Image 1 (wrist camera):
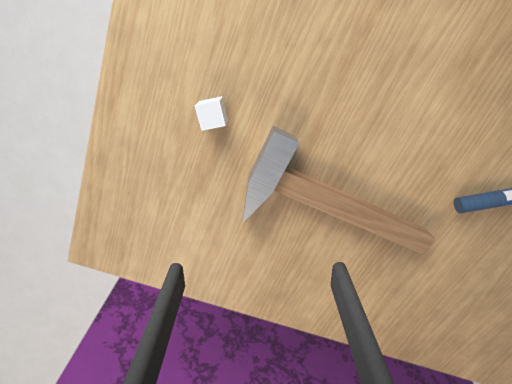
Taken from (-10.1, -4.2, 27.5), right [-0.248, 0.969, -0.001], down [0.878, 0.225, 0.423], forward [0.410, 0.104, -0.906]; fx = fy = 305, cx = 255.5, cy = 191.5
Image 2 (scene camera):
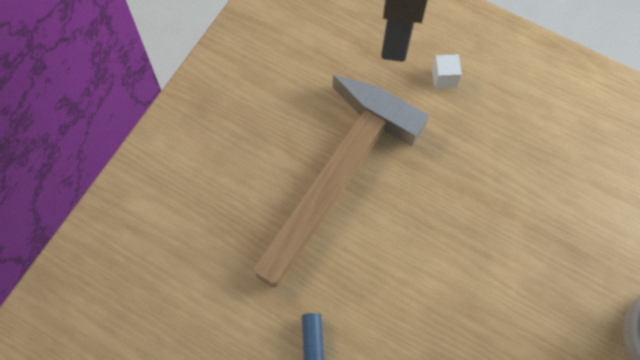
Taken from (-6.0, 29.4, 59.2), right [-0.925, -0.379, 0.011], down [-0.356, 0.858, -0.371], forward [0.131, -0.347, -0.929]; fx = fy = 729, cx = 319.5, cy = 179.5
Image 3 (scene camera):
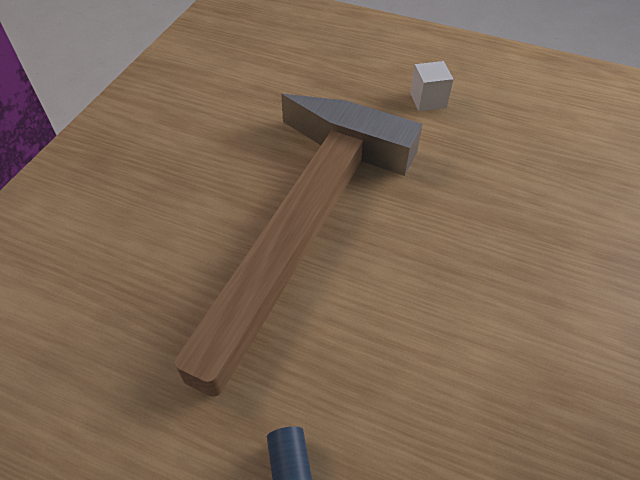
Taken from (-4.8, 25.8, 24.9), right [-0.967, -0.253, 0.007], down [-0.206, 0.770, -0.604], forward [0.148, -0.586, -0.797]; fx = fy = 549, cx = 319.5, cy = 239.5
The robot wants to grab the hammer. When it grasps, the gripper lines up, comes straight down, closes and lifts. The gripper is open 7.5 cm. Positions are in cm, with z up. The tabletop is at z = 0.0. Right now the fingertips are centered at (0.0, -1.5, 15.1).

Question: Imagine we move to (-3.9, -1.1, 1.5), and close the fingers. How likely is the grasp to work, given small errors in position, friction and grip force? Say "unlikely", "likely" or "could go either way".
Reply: could go either way
